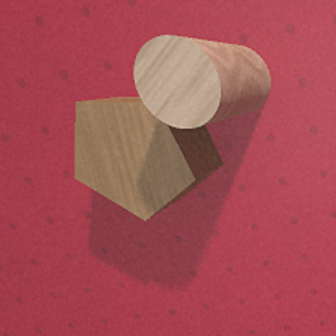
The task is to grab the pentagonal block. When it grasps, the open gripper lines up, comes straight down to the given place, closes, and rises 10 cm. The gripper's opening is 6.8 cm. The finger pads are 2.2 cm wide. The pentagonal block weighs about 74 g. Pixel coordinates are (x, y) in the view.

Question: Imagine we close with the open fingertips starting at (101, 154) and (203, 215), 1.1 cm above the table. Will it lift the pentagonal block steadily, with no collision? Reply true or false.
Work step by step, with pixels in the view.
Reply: Way in: clear.
The fingers overlap it by 3.1 cm from their tips.
Width at the pads: 5.0 cm
Once gripped, the pads press on it about 20° from head-on.
Weight: about 74 g
Center of mass: (150, 151), 2.4 cm horizontally from the middle of where it's gripped
The pads can hold that.
Answer: true
